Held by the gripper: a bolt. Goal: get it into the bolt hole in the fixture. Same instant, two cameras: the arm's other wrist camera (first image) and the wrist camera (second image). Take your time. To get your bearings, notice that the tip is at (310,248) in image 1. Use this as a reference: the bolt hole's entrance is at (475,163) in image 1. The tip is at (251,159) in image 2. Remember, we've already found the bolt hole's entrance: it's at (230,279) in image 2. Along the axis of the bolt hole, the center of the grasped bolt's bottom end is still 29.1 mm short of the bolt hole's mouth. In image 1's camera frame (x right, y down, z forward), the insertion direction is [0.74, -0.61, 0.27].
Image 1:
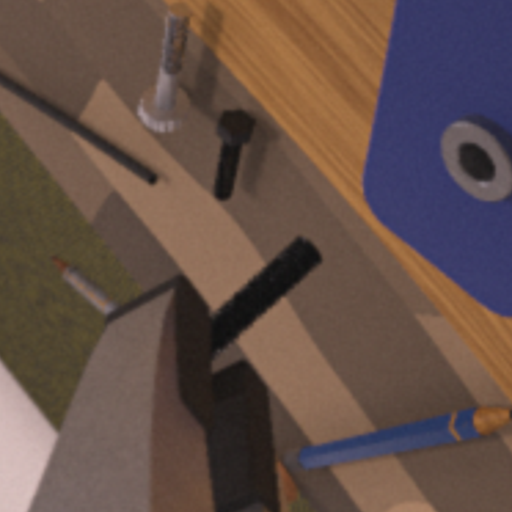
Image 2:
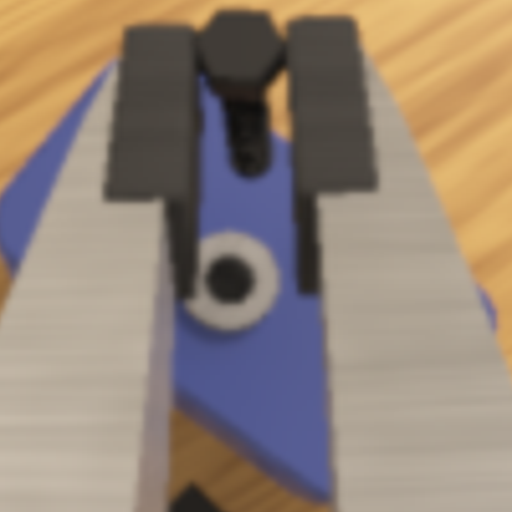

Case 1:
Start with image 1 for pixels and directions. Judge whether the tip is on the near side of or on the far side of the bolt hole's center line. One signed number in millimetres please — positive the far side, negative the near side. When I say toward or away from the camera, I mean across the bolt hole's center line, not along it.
10.3
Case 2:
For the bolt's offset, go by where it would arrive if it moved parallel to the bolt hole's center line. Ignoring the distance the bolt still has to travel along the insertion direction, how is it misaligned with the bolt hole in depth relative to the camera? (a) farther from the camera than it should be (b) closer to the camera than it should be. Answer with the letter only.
a
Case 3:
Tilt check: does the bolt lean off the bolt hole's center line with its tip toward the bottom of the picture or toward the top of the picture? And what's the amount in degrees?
3 degrees up
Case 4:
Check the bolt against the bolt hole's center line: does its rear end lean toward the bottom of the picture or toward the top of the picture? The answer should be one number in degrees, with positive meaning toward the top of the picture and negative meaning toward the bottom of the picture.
-3
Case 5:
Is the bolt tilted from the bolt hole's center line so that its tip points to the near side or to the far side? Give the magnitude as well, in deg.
11 degrees to the near side
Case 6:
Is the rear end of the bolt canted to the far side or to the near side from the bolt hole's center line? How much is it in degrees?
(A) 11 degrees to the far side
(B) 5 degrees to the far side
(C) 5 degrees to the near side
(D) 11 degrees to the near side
A
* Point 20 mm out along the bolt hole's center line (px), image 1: (399,226)
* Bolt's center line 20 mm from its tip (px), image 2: (244,98)
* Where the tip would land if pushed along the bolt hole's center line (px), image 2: (230,203)
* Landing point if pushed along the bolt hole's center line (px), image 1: (423,159)
